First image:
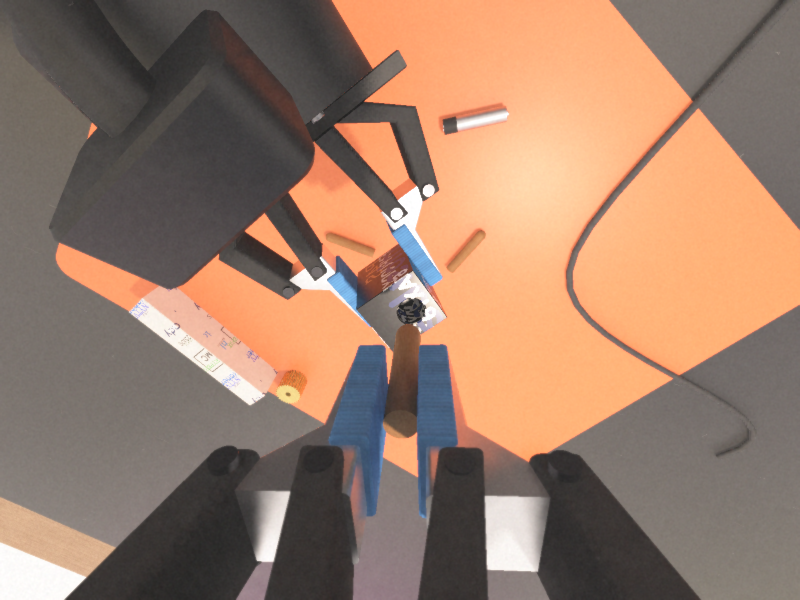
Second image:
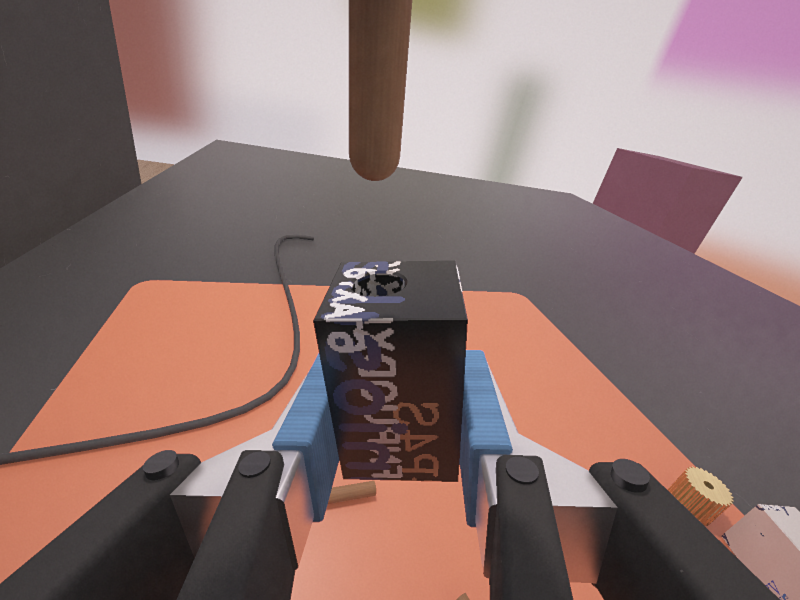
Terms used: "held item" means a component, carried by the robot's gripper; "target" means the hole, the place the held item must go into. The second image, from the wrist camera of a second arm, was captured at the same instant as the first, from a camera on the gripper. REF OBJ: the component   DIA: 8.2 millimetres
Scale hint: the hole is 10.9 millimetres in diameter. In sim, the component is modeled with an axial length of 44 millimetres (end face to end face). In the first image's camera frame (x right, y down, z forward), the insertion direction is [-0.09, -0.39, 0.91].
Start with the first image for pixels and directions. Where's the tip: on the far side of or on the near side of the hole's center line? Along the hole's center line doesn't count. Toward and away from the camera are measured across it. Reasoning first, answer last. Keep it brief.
The first image: tip at (408, 330), hole at (411, 311)
The second image: tip at (373, 179), hole at (378, 282)
Let g be the gap along the axis, d the offset away from the first image's camera, and s the offset to the right in the first image
s ≈ -2.8 mm
In the first image it looks 5.8 mm out along the axis: 0.44 g + 0.9 d + 0.02 s = 5.8
In the second image it looks 16.9 mm out along the axis: 0.89 g + 0.39 d + 0.22 s = 16.9
Solving: g = 21.4 mm, d = -4.0 mm
So: near side
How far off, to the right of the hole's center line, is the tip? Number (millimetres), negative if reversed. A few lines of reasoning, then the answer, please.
Tip at (408, 330), hole at (411, 311)
Gap along the axis ≈ 21.3 mm
Pushed straight in, it lands at (402, 304)
Its miss has a component of 7.1 px left
Scale that way ≈ 2.57 px/mm
Offset = 7.1 / 2.57 = 2.8 mm
So: -2.8
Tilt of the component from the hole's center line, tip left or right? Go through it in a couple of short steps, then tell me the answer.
Tip at (408, 330)
30 mm back along its center line: (404, 386)
If it were straight, that would be at (421, 385)
The difference has a component of 17.1 px left
At about 3.87 px/mm, that's 17.1 / 3.87 = 4.4 mm
Its rear end leans asin(4.4 / 30) = 8° that way, so its tip points right
So: right
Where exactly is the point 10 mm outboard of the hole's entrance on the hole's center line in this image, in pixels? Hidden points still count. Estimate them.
(414, 323)
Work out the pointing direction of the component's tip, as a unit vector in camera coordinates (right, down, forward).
[0.06, -0.40, 0.91]
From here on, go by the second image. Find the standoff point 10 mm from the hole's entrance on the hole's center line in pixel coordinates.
(374, 235)
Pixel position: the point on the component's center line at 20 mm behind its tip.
(379, 28)
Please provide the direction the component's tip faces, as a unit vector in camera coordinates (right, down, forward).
[-0.08, 0.82, 0.57]
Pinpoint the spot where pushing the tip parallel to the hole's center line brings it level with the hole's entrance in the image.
(382, 293)
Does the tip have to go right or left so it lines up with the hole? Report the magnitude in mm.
left, 0.6 mm
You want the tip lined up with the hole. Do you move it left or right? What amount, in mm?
left, 0.6 mm
